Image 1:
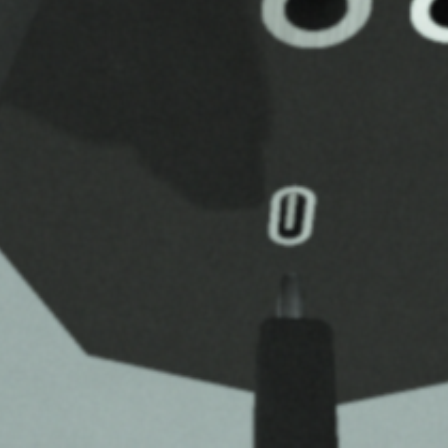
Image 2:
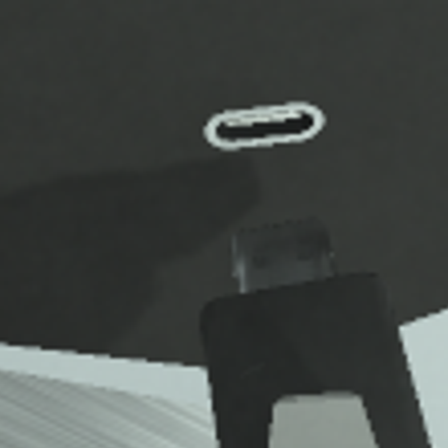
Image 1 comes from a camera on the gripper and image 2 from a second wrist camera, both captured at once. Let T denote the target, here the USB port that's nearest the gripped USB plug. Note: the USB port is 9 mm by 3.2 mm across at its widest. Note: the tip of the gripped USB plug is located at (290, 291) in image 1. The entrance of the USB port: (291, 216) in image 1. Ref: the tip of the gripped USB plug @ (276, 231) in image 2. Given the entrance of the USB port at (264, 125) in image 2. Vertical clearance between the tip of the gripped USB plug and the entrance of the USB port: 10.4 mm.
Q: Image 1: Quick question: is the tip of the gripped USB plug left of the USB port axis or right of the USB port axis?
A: Left
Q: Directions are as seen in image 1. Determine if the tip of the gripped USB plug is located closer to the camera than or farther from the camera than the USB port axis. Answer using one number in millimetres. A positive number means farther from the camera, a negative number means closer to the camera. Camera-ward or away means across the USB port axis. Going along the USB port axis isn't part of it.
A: -0.3
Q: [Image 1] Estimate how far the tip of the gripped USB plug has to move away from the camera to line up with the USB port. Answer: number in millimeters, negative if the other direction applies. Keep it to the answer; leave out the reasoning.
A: 0.3
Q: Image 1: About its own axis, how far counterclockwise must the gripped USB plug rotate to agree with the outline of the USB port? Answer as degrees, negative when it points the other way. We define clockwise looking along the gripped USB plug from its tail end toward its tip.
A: 0
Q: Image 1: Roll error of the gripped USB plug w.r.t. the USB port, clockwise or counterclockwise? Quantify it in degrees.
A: 0°
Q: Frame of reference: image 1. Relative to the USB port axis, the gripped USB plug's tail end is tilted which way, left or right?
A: Left
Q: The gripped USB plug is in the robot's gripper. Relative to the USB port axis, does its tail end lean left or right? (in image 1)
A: Left
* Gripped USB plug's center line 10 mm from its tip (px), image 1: (292, 379)
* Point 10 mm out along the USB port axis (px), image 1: (299, 289)
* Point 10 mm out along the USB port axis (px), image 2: (277, 218)
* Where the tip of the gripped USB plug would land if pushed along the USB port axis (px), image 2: (263, 134)
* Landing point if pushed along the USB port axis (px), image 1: (282, 215)
